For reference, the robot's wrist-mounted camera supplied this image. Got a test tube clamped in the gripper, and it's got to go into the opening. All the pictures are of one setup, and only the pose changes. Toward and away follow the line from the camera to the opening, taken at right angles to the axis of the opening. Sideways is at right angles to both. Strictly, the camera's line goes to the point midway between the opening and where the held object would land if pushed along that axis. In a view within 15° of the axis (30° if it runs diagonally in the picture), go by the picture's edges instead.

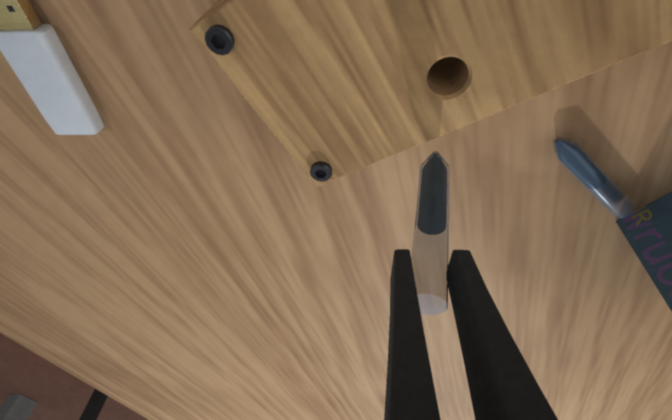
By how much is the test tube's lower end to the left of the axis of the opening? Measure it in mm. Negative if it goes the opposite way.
7
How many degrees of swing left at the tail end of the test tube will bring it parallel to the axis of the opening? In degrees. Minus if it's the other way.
-8
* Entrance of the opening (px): x=447, y=78
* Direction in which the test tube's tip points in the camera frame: [0.20, -0.70, 0.69]

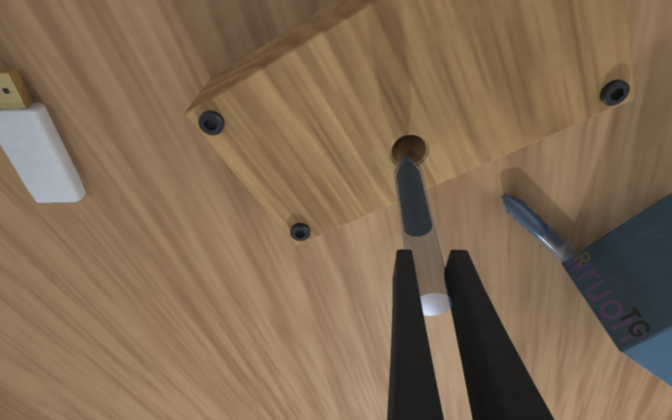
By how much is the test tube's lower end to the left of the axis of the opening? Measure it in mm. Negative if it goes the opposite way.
2
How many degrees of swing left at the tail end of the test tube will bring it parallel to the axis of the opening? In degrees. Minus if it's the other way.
-4
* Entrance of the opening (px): x=409, y=151
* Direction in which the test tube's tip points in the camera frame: [0.01, -0.67, 0.74]

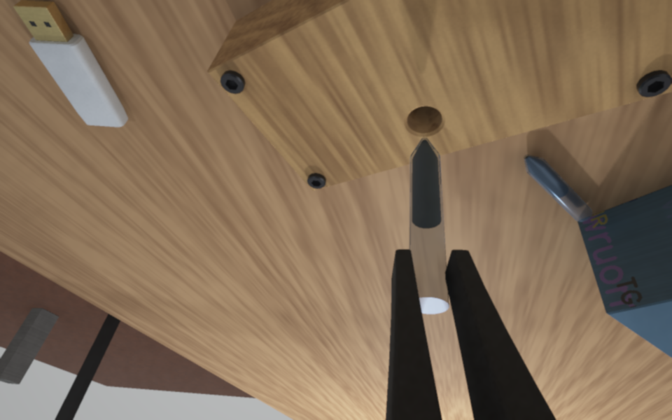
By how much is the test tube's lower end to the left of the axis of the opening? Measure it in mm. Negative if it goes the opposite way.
0
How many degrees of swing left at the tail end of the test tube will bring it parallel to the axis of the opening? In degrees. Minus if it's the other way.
0
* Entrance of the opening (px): x=424, y=121
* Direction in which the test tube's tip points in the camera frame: [0.12, -0.78, 0.61]

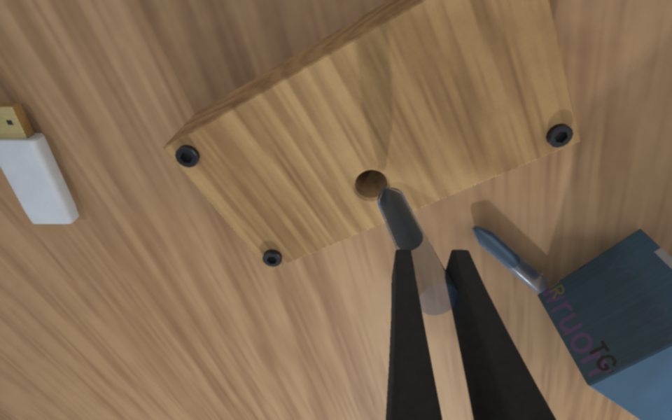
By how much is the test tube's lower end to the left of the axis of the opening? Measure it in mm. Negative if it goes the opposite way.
-4
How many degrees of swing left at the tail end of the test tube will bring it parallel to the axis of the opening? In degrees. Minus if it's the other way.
7
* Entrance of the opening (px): x=371, y=185
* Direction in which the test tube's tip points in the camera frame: [-0.11, -0.46, 0.88]

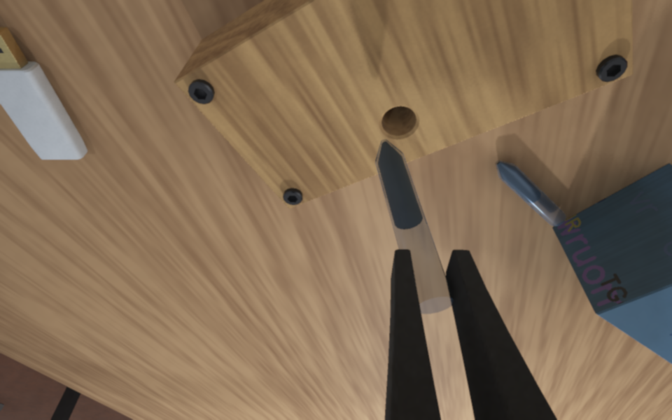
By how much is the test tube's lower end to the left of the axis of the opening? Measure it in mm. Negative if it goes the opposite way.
5
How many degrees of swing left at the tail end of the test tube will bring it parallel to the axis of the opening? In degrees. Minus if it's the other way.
7
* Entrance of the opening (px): x=399, y=122
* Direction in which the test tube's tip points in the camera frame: [-0.14, -0.77, 0.62]

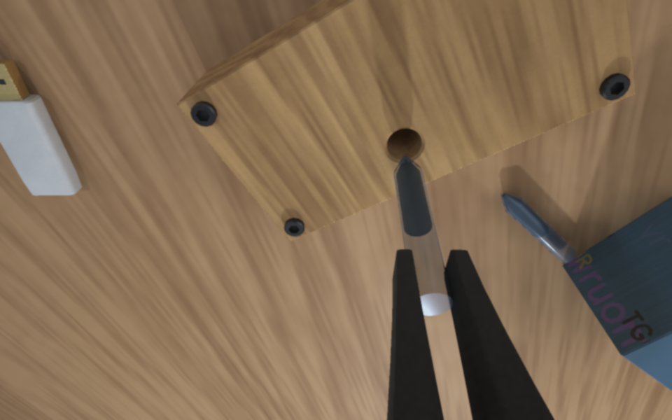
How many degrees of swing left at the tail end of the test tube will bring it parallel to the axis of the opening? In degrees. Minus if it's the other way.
-3
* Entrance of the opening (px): x=404, y=145
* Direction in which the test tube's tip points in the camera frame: [0.01, -0.67, 0.74]

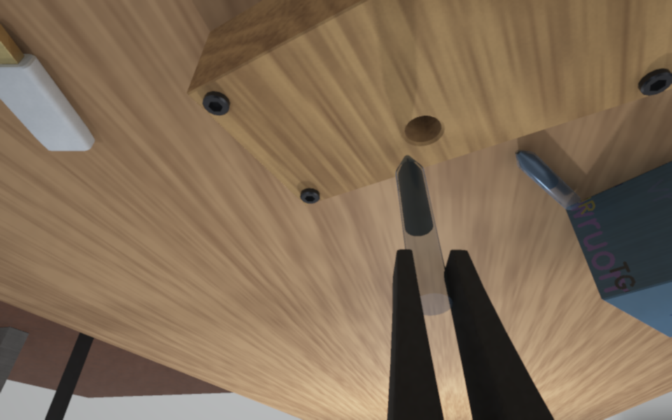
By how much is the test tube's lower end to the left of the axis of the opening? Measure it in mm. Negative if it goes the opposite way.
6
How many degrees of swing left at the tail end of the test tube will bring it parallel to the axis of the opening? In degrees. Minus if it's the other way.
2
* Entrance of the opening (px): x=423, y=131
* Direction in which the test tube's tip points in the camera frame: [0.02, -0.68, 0.73]
